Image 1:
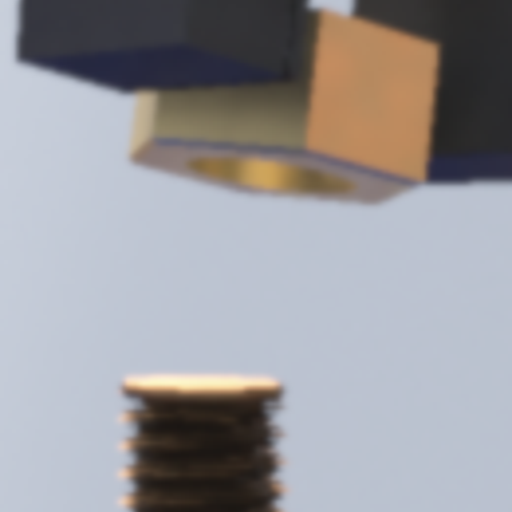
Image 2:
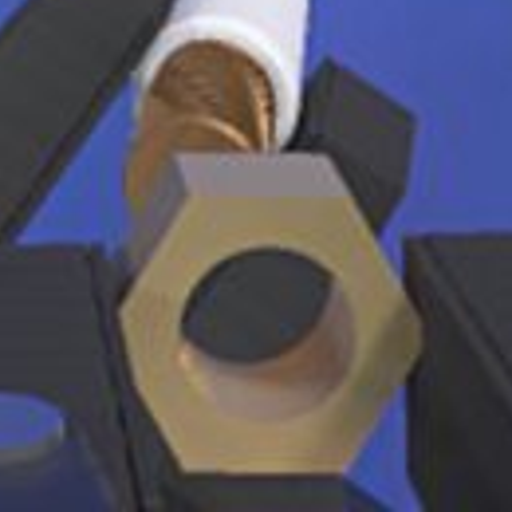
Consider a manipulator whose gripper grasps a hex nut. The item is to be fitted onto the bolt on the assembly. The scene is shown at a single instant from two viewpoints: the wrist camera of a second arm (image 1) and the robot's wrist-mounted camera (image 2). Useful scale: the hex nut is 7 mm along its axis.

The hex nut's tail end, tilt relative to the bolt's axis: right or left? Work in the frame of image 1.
Right

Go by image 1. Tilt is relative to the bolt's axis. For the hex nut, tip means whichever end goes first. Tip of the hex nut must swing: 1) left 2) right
2

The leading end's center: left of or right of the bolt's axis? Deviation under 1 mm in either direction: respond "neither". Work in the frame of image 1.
Right

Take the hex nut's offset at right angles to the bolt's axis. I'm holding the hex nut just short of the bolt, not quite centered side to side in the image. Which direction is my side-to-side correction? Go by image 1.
Leftward.
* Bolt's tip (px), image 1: (201, 382)
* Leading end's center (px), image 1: (270, 175)
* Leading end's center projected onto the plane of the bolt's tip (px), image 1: (275, 381)
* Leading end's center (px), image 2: (246, 281)
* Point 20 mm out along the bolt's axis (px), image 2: (160, 326)
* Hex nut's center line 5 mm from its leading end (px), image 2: (262, 319)

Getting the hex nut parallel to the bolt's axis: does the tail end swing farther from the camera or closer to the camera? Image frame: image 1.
Closer

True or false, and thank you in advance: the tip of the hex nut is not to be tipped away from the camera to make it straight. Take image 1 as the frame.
False
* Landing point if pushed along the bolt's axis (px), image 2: (255, 217)
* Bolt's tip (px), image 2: (192, 188)

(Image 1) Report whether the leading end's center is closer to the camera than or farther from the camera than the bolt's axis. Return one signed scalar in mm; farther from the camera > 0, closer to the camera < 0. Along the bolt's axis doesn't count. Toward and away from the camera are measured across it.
+1

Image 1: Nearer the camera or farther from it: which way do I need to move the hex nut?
Nearer the camera.

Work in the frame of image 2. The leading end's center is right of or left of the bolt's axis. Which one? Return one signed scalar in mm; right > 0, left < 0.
+4

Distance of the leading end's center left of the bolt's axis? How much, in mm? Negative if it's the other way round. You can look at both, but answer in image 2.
-4
